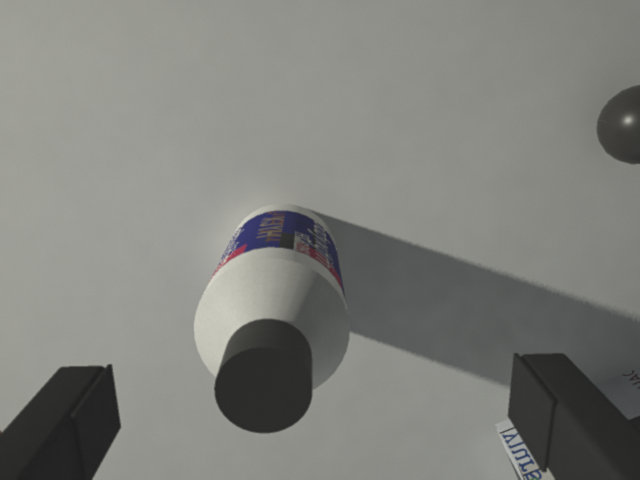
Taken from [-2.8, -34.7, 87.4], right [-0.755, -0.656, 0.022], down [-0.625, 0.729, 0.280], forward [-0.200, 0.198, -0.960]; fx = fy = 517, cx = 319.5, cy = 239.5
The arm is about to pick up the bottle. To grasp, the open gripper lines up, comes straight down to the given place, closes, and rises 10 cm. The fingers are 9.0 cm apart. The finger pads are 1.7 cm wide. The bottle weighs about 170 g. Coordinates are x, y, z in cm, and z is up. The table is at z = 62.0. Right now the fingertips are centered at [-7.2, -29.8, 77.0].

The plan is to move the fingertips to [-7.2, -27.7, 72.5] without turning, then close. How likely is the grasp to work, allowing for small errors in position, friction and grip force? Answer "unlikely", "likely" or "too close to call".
likely

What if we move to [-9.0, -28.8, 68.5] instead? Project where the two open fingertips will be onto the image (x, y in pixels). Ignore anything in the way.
[216, 317] and [443, 311]

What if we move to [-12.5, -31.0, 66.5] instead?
[317, 310] and [521, 305]

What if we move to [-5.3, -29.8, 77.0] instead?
[45, 347] and [452, 336]
